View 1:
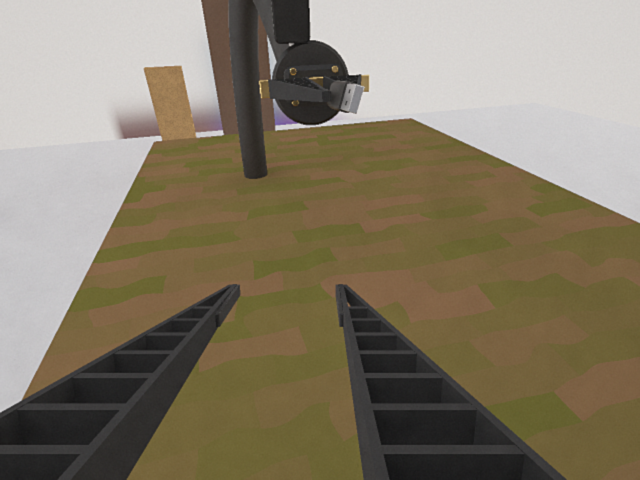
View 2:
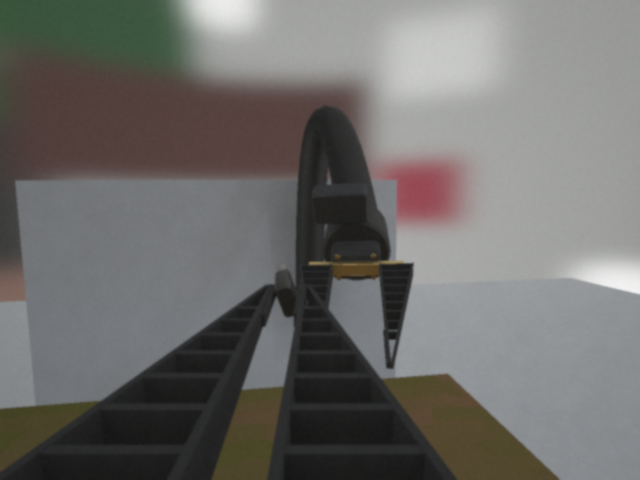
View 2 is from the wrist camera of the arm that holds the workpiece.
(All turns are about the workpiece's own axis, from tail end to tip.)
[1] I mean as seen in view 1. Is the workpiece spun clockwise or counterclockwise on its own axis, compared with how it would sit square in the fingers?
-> clockwise
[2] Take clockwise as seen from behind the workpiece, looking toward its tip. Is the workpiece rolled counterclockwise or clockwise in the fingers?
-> counterclockwise
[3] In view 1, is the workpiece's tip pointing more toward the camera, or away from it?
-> toward
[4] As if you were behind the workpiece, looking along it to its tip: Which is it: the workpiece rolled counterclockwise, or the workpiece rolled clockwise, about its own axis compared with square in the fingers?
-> counterclockwise
